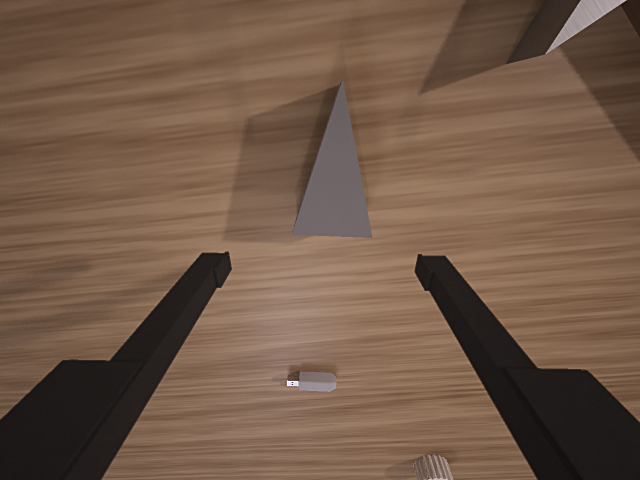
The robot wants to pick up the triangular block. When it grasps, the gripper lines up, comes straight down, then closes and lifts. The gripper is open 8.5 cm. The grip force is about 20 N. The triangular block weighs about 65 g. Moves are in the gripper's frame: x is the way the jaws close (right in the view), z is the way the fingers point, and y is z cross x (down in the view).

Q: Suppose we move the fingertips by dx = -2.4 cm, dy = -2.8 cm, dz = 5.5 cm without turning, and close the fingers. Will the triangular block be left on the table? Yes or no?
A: Yes

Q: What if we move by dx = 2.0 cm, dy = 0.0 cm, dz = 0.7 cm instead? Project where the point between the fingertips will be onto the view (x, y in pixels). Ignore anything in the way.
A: (364, 254)

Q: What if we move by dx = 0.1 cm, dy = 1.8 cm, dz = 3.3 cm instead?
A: (324, 258)

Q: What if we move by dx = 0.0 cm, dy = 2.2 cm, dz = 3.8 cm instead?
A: (322, 260)

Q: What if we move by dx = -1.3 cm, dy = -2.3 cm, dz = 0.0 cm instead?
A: (292, 215)
